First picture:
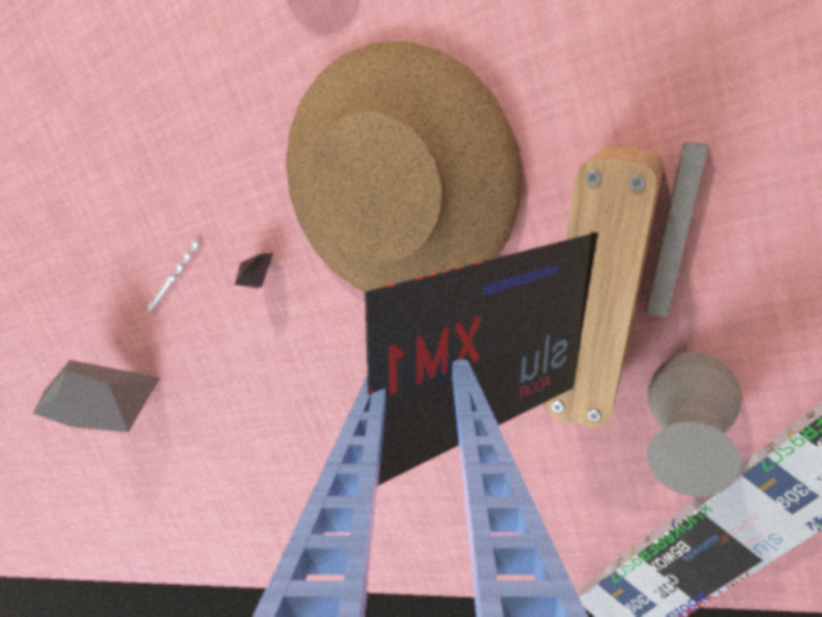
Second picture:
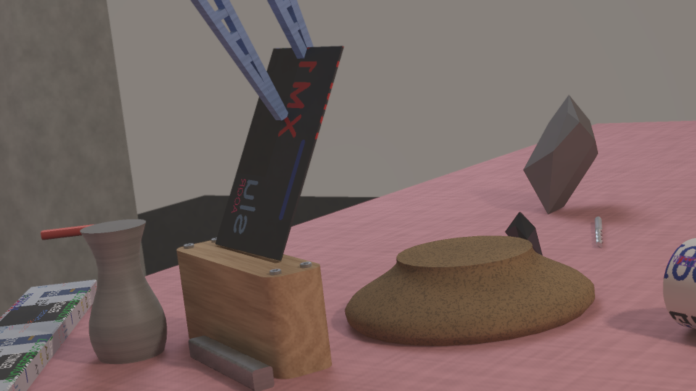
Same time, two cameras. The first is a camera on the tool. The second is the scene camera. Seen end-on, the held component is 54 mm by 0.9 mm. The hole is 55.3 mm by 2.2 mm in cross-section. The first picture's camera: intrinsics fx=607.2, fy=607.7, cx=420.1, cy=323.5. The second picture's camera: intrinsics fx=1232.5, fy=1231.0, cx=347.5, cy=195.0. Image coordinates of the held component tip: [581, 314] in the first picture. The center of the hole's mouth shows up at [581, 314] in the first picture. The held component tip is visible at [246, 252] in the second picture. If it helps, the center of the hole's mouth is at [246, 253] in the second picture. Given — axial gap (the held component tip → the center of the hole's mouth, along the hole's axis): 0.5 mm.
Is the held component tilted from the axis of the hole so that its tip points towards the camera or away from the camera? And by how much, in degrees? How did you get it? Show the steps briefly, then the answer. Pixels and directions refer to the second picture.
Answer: If it were straight, the held component would be seen about 79° from end-on
It's seen about 91° from end-on
Its back end leans 91 - 79 = 12° away from the camera, so its tip points towards the camera
=> 12 degrees towards
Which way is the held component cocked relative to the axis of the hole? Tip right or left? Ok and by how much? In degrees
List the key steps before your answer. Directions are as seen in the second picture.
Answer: Tip at [246, 252]
50 mm back along its center line: [282, 132]
If it were straight, that would be at [230, 127]
The difference has a component of 51.1 px right
At about 2.54 px/mm, that's 51.1 / 2.54 = 20.1 mm
Its back end leans asin(20.1 / 50) = 24° that way, so its tip points left
=> 24 degrees left
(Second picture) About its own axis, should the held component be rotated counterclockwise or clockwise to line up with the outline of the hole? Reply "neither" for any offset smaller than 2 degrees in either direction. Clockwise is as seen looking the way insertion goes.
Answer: clockwise
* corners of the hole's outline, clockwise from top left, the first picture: [591, 232], [598, 233], [572, 388], [566, 386]
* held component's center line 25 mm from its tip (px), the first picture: [531, 334]
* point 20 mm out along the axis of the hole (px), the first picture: [570, 337]
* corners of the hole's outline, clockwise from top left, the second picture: [215, 246], [220, 244], [280, 261], [275, 263]
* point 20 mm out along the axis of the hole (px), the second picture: [240, 204]
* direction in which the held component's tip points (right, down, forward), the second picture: [-0.28, 0.96, -0.09]
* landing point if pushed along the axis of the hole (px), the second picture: [246, 253]
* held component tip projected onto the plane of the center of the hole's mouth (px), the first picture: [581, 314]
